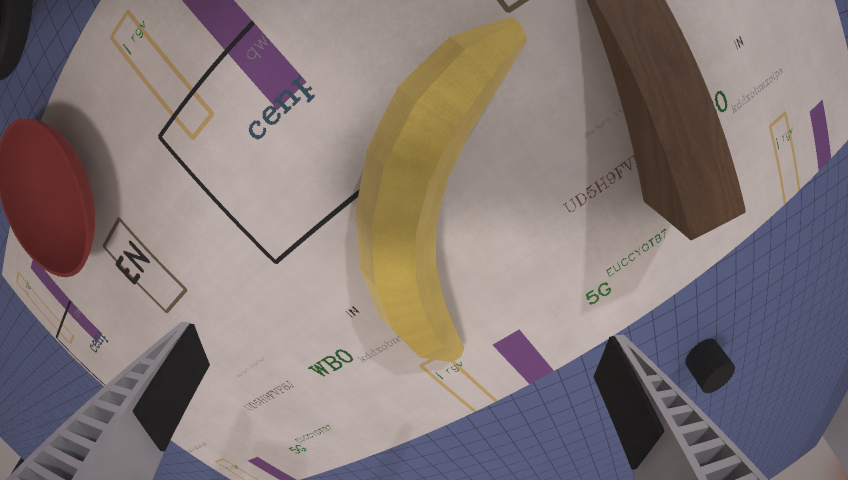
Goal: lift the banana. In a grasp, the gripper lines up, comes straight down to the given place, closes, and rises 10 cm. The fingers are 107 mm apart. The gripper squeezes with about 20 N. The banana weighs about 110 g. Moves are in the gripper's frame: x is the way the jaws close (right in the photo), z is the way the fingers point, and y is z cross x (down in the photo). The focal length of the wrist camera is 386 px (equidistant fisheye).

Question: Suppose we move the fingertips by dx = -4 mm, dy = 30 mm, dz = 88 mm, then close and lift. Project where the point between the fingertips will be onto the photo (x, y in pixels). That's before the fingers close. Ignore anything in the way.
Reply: (399, 274)

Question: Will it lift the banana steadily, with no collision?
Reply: Yes.
